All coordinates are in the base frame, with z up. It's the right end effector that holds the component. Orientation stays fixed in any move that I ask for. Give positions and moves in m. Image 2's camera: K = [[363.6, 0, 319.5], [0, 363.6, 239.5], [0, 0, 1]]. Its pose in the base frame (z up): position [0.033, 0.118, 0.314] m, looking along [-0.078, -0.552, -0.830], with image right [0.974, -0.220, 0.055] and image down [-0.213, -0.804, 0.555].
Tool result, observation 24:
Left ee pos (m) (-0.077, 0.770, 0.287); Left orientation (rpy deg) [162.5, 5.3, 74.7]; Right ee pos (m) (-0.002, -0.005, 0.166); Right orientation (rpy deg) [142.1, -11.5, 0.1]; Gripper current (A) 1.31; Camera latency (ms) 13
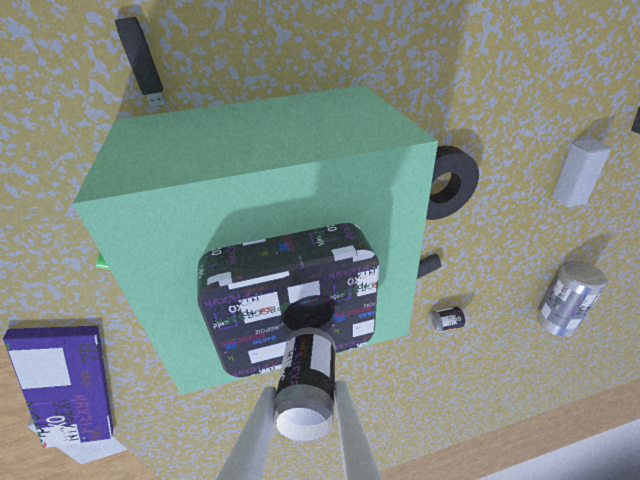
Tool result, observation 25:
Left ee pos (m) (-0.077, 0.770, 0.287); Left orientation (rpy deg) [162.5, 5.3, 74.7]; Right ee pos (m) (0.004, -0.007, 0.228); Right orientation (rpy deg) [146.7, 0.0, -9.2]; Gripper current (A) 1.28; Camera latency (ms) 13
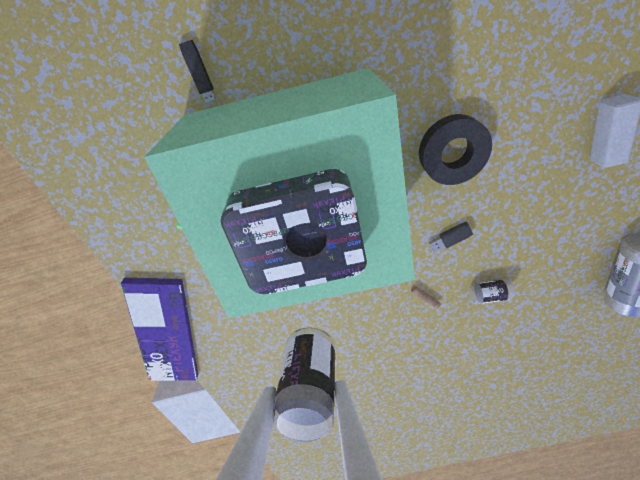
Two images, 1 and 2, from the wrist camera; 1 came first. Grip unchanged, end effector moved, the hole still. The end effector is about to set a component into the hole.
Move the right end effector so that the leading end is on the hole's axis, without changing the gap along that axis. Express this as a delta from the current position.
(0.001, 0.005, 0.000)
